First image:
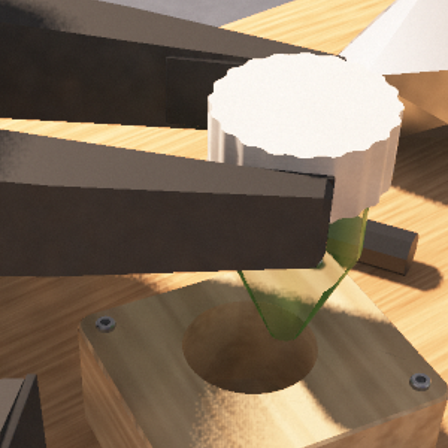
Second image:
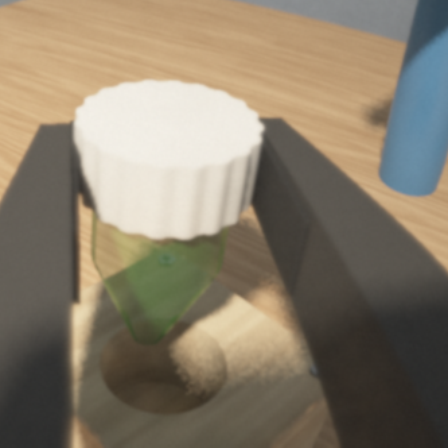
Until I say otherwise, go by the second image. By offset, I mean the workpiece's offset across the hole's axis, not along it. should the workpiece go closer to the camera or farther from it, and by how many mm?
closer to the camera, 5.9 mm
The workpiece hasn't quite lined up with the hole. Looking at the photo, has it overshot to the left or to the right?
It has overshot to the left.
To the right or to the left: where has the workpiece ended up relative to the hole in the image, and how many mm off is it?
To the left, 4.5 mm
